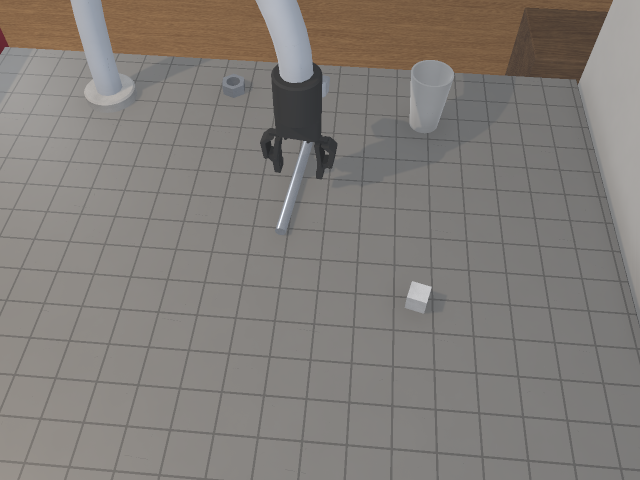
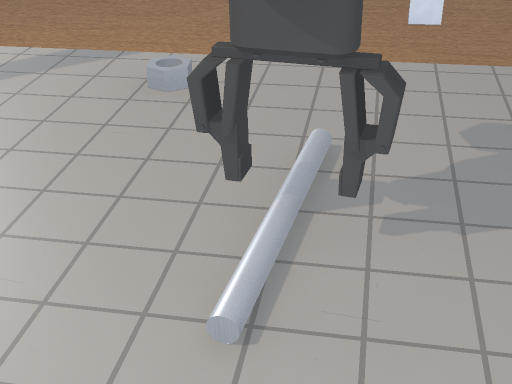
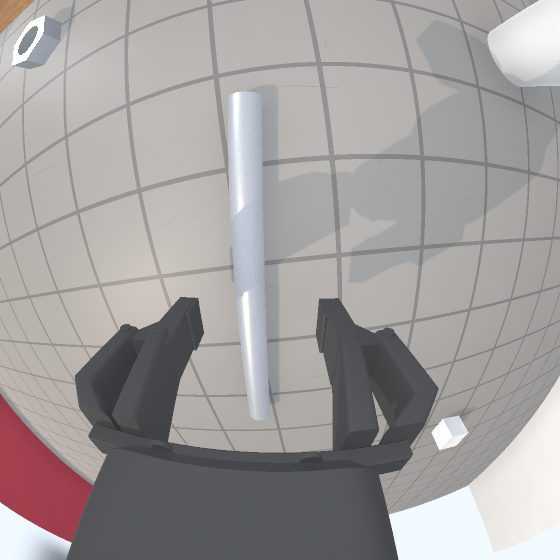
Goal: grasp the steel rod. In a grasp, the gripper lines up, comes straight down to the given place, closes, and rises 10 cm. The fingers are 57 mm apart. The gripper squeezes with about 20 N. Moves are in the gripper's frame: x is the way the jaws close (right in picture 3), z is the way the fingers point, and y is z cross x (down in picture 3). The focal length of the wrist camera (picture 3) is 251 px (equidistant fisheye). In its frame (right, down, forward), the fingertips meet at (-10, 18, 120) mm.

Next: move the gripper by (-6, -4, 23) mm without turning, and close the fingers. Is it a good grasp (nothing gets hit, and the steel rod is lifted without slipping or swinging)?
Yes

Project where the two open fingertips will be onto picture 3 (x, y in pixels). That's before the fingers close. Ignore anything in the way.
(201, 289) and (301, 289)

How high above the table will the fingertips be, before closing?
8 mm
